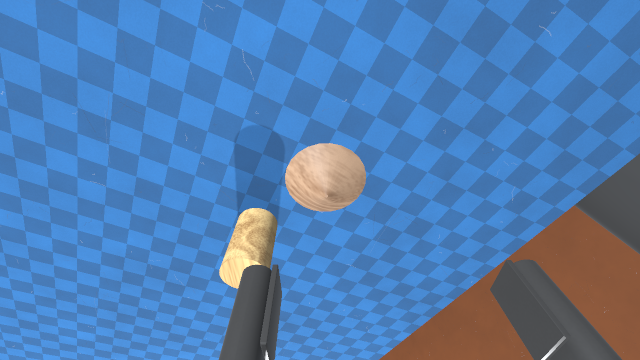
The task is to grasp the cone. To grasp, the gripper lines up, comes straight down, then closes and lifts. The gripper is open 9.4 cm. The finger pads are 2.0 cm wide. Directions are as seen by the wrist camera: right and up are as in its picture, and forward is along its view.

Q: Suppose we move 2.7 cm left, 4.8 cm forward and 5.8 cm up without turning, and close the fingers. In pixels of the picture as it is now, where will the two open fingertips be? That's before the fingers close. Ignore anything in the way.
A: (247, 155) and (400, 153)

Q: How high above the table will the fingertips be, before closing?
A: 1.3 cm

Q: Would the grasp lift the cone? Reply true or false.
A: false
